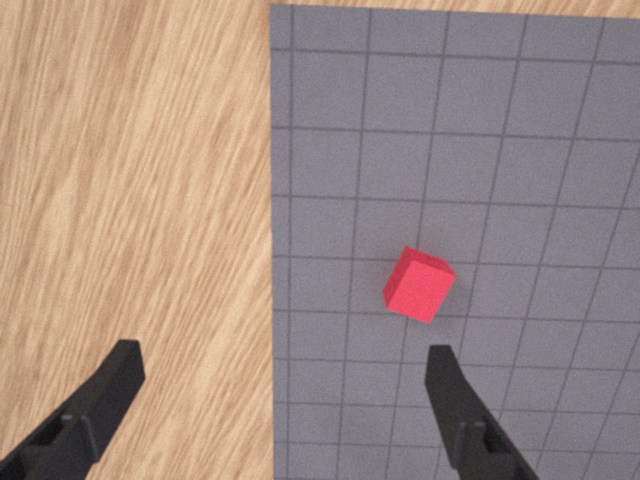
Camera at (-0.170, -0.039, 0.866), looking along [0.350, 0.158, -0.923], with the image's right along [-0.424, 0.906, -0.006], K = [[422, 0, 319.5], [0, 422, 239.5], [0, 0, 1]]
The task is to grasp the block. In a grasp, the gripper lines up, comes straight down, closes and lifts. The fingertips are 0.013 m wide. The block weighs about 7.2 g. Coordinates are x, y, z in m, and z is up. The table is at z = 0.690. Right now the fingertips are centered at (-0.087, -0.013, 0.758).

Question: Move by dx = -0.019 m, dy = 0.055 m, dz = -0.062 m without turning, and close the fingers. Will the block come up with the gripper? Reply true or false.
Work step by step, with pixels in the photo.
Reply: Open fingertips: (326, 282) and (521, 285)
Their height above the table: 0.005 m
Way in: clear.
The fingers overlap it by 0.010 m from their tips.
Width at the pads: 0.025 m
Once gripped, the pads press on it head-on.
Weight: about 7.2 g
Center of mass: (417, 284), 0.001 m horizontally from the middle of where it's gripped
The pads can hold that.
Answer: true
